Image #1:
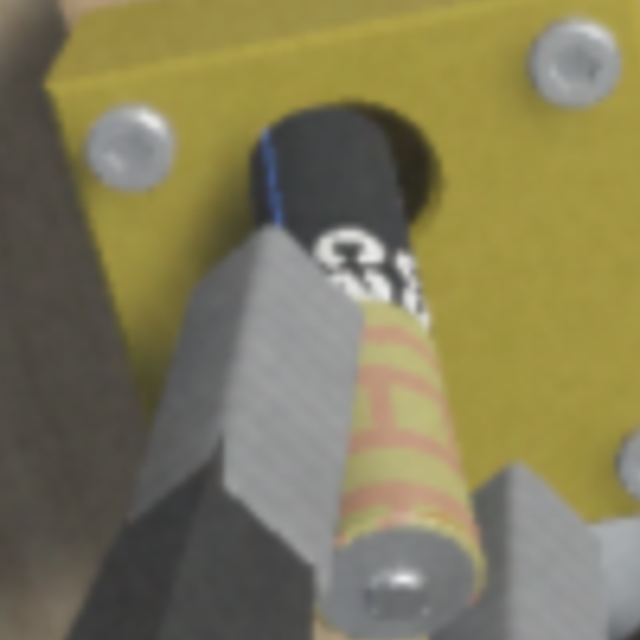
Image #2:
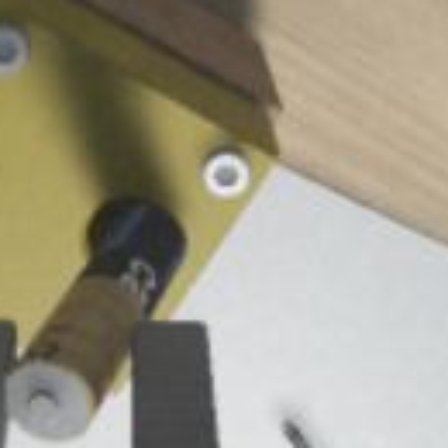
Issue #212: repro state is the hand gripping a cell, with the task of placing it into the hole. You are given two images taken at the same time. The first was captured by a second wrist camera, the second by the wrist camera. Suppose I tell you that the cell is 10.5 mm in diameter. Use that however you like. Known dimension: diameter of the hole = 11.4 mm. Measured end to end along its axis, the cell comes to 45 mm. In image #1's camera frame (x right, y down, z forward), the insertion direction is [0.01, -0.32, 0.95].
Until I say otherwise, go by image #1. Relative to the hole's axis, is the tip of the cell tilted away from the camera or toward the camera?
Toward
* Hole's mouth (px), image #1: [354, 183]
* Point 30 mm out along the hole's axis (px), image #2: [125, 344]
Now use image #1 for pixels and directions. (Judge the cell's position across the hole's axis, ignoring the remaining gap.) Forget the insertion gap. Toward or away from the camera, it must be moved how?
Away from the camera
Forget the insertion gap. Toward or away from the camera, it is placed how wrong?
Too much toward the camera
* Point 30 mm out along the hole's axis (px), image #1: [323, 376]
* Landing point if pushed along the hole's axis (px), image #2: [150, 235]
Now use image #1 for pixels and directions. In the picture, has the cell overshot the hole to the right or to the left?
It has overshot to the left.
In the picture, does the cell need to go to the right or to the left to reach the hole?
It needs to go to the right.
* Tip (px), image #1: [319, 163]
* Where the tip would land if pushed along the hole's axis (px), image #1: [321, 156]
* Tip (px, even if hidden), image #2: [150, 239]
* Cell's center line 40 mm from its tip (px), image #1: [387, 540]
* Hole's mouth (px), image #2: [127, 237]
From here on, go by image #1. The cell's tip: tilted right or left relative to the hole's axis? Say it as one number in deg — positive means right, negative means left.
-12
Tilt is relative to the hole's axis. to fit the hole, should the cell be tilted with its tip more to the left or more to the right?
right
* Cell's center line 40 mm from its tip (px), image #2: [58, 384]
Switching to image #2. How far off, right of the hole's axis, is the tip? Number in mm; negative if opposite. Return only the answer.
3.2
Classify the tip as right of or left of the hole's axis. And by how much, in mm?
Right, 3.2 mm
